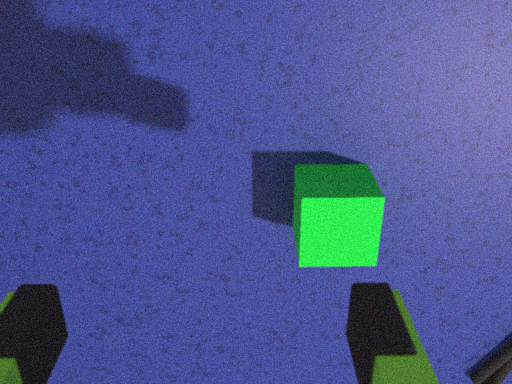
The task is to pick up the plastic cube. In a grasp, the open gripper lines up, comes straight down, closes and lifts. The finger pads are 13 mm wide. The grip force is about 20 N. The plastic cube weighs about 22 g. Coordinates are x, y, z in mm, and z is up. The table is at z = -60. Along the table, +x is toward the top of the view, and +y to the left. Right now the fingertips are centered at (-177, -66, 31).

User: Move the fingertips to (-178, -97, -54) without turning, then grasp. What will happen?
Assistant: A finger catches its edge, and pushes it aside.

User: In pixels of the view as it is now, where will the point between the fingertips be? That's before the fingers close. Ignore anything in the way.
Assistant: (306, 163)

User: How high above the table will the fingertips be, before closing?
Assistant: 6 mm
